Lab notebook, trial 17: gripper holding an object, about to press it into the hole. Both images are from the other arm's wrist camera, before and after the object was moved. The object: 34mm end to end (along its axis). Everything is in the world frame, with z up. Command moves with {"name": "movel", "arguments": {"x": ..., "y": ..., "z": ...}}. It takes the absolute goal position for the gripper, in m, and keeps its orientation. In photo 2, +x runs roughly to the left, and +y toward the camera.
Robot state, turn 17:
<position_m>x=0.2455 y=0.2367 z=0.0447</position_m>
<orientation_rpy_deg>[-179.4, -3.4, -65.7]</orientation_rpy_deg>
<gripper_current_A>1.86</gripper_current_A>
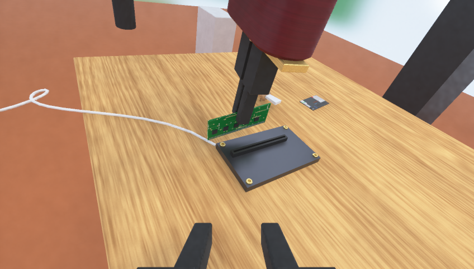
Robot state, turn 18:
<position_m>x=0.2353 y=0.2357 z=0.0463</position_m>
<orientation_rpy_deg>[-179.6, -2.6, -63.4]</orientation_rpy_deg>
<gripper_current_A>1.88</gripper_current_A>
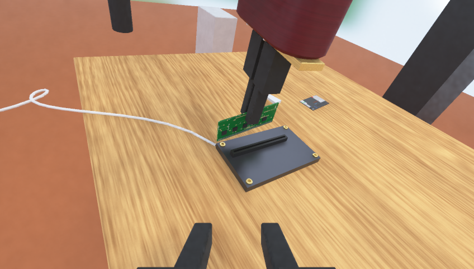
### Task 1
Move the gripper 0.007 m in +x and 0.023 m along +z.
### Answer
{"name": "movel", "arguments": {"x": 0.2423, "y": 0.2357, "z": 0.0693}}

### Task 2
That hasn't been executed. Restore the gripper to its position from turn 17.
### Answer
{"name": "movel", "arguments": {"x": 0.2455, "y": 0.2367, "z": 0.0447}}
